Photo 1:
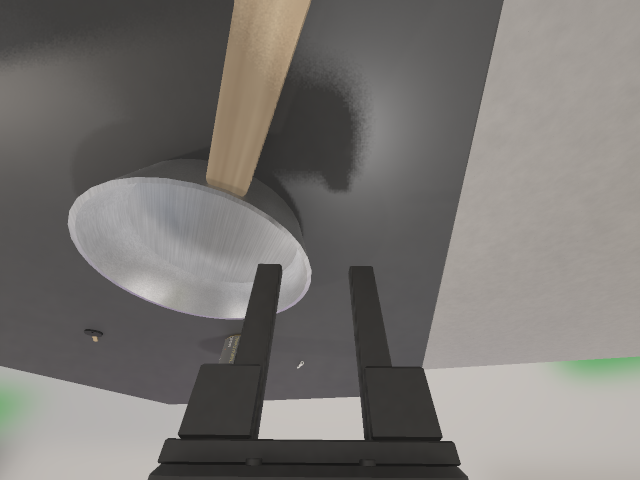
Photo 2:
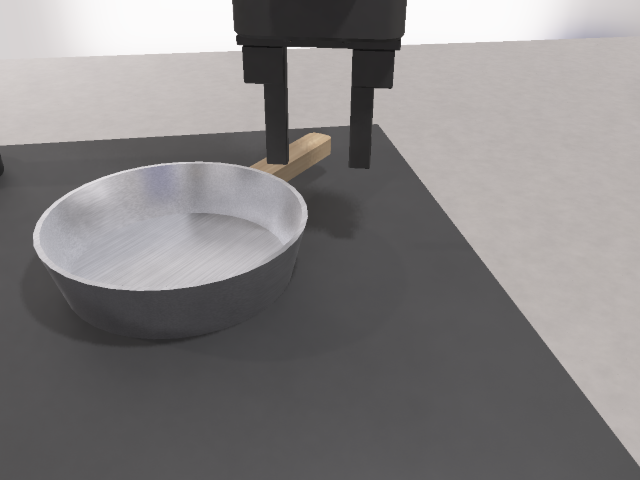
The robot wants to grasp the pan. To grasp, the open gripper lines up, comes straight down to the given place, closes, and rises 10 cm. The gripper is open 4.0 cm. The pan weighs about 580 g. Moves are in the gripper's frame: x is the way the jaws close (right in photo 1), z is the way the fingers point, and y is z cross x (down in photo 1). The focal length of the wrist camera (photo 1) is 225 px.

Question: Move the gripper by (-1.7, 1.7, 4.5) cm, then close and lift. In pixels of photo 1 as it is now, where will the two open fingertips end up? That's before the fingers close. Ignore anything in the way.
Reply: (269, 235) and (319, 236)

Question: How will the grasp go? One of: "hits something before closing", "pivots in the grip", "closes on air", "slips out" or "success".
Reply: pivots in the grip

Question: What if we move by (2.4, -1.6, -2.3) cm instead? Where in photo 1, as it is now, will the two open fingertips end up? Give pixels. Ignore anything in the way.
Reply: (324, 289) and (407, 290)

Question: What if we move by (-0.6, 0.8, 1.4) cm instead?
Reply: (277, 258) and (337, 260)

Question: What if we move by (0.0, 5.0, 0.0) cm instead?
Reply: (288, 308) and (340, 309)
